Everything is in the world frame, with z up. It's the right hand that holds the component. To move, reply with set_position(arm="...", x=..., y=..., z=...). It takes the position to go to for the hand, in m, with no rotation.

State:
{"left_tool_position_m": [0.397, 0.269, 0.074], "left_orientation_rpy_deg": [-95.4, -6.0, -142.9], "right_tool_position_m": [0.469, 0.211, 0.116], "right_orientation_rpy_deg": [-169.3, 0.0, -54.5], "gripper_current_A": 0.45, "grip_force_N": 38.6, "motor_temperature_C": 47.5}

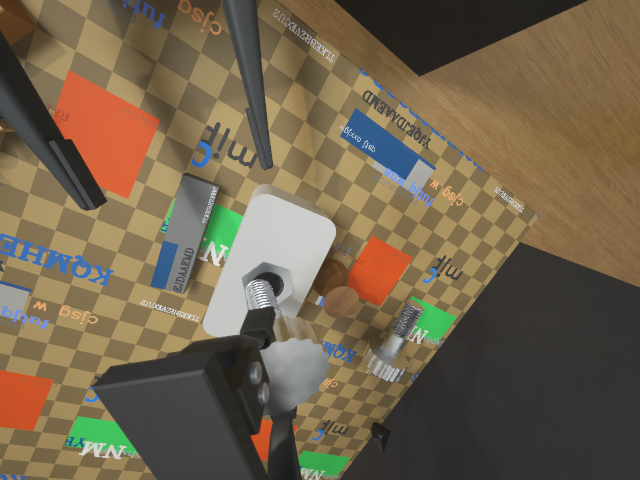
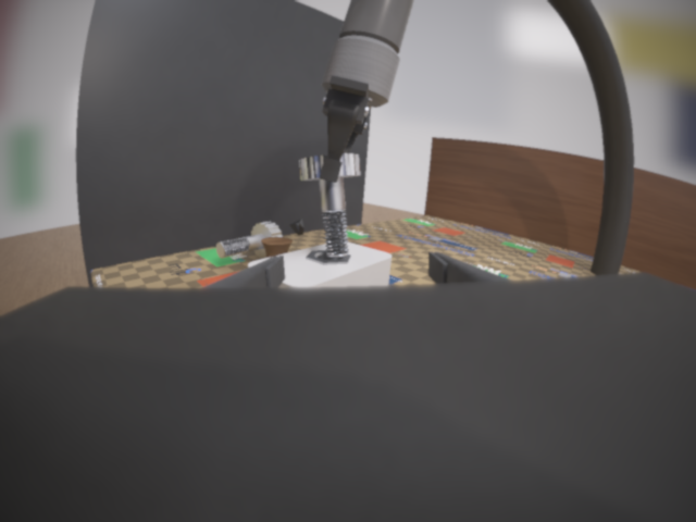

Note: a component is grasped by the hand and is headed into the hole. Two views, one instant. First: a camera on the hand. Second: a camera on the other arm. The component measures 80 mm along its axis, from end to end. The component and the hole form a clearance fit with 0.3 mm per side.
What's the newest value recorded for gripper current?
0.45 A
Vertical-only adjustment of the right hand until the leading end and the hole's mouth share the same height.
set_position(arm="right", x=0.469, y=0.211, z=0.114)
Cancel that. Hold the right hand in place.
set_position(arm="right", x=0.469, y=0.211, z=0.116)
